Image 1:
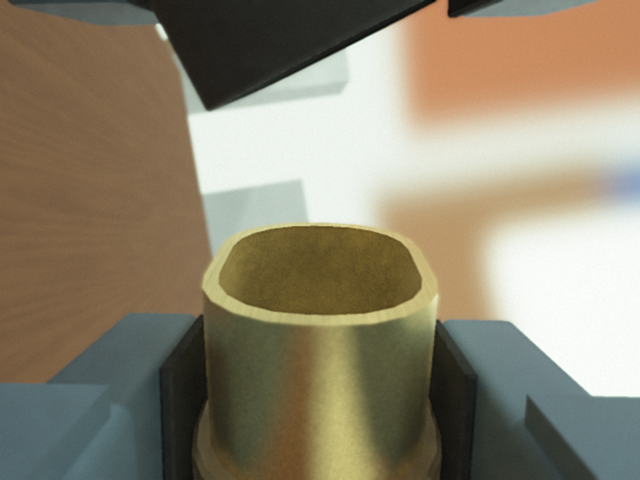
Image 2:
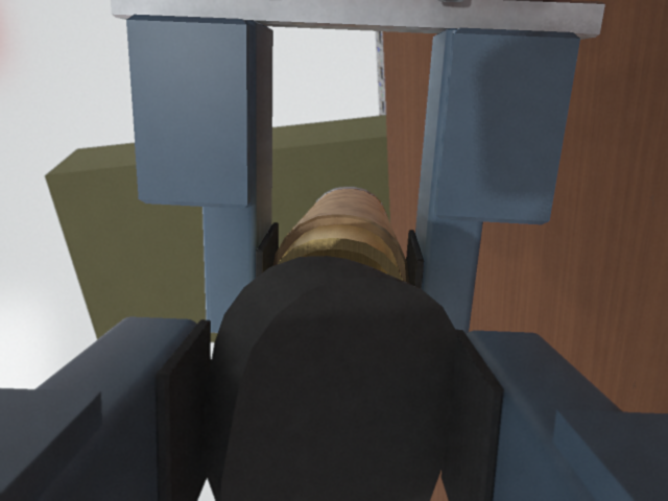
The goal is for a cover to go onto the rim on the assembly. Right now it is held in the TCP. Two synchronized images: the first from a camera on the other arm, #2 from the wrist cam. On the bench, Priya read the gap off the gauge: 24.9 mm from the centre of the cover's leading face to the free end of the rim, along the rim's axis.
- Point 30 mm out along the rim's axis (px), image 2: [324, 400]
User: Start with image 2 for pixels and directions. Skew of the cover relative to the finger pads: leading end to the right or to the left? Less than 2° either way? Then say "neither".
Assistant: Left
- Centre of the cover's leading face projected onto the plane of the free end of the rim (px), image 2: [321, 332]
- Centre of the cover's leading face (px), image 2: [309, 387]
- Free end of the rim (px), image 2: [334, 329]
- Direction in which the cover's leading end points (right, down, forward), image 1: [0.43, 0.86, 0.27]
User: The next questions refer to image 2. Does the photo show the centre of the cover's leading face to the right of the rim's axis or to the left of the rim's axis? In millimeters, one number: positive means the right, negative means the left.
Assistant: -2.3
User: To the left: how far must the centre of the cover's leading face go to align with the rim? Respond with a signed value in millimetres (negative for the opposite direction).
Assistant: -2.3
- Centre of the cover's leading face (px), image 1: [346, 44]
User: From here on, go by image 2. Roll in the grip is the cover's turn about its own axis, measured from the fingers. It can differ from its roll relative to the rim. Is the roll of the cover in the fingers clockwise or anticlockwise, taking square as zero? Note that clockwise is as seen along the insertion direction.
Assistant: Clockwise
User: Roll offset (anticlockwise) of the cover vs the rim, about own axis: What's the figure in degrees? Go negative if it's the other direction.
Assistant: -9
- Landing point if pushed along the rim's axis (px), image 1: [339, 259]
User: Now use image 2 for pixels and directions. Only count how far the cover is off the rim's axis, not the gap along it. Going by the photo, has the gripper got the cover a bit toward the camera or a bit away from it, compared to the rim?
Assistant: A bit away from the camera, 1.0 mm.
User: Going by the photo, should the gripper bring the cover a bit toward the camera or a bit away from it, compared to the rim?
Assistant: A bit toward the camera, 1.0 mm.
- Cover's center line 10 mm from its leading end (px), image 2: [338, 419]
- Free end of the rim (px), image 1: [320, 260]
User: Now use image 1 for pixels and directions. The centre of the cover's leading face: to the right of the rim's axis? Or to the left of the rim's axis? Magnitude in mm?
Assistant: 2.3 mm right
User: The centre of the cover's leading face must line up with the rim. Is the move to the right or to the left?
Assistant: Left
